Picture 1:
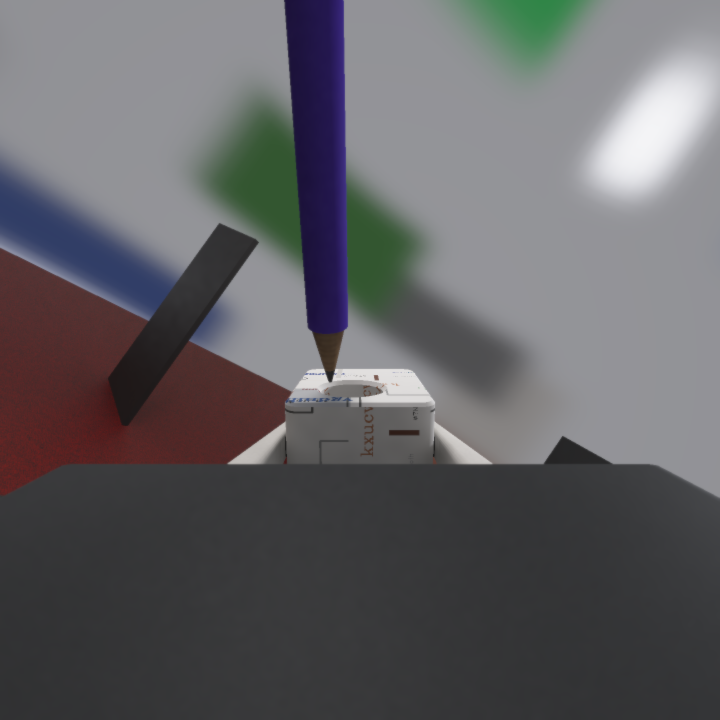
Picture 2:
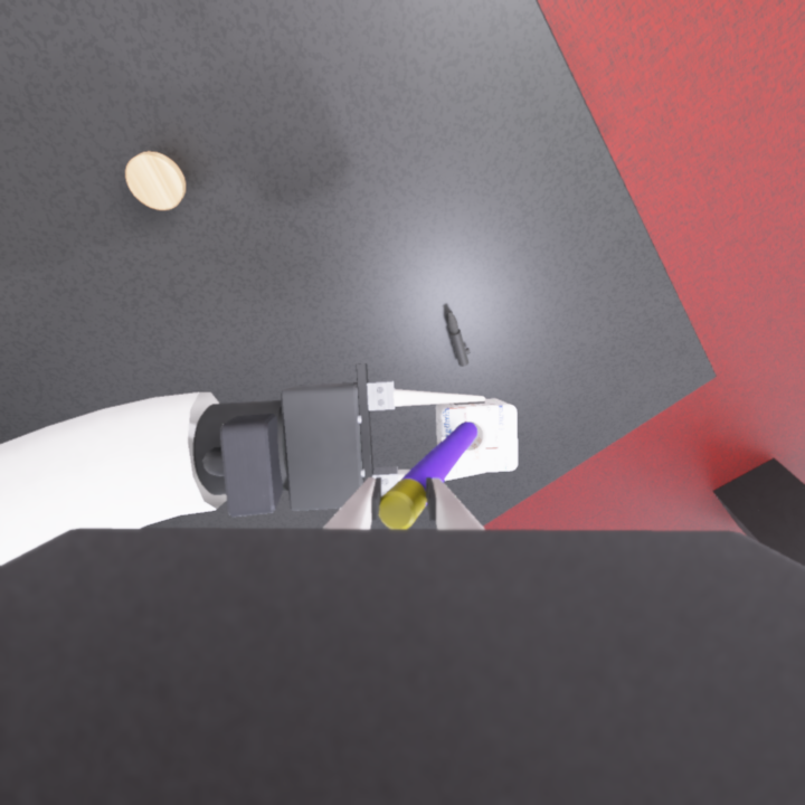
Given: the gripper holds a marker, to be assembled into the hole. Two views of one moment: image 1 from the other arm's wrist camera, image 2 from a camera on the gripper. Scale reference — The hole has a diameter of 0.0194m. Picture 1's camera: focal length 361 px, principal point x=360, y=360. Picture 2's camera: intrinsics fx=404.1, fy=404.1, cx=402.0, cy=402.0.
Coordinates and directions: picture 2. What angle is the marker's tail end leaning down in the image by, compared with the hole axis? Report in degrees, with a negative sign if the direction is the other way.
1

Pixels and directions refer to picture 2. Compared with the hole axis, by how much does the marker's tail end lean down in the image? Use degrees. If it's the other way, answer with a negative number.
1

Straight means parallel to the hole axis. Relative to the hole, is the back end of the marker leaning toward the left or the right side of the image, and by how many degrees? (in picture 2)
Toward the left side, 18 degrees

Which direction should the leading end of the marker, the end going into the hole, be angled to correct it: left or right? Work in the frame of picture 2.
left

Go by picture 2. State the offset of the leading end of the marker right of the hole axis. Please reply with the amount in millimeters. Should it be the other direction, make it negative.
2.1

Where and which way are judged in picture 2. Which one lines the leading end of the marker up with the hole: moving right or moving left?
Left

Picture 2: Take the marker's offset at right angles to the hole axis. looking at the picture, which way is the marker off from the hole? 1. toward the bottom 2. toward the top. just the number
2

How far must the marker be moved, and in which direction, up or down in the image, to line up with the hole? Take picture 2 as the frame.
7.1 mm down

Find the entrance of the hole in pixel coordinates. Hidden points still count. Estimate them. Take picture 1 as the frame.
x=352, y=387

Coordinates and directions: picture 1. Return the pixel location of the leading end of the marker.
x=330, y=381

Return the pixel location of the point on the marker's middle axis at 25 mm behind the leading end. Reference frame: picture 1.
x=327, y=306

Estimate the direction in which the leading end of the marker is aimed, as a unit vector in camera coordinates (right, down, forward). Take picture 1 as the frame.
[0.00, 0.88, 0.48]

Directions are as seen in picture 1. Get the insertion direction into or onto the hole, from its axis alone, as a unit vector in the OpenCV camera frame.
[0.00, 0.98, 0.17]

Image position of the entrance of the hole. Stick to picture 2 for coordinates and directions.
x=468, y=436

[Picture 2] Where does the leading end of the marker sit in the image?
x=472, y=425

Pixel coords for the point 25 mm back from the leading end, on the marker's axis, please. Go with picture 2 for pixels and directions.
x=465, y=433

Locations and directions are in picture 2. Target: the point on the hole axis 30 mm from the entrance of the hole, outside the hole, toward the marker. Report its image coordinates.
x=477, y=446

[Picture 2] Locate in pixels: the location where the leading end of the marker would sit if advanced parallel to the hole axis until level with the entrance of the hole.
x=472, y=425

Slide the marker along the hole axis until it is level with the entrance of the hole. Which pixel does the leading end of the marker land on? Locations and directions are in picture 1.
x=330, y=385
